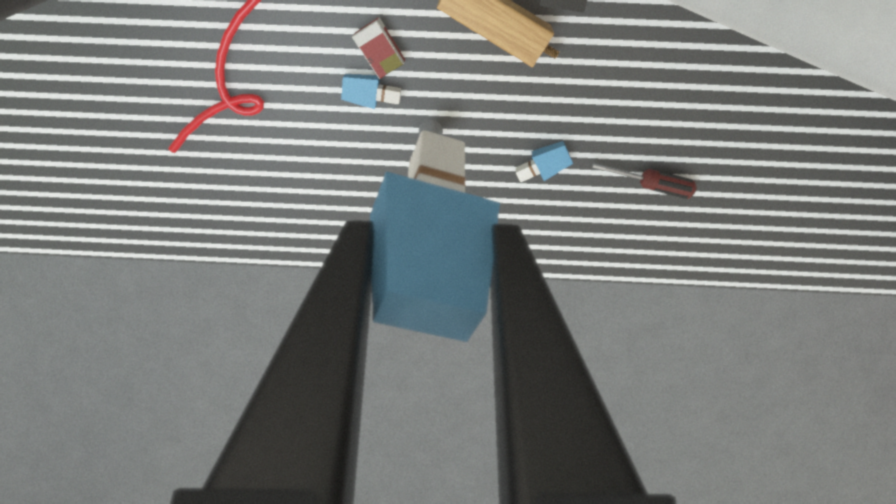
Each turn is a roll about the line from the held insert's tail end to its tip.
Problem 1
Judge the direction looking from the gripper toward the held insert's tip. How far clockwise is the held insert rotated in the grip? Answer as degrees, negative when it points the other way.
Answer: 17
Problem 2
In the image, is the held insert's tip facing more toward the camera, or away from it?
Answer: Away
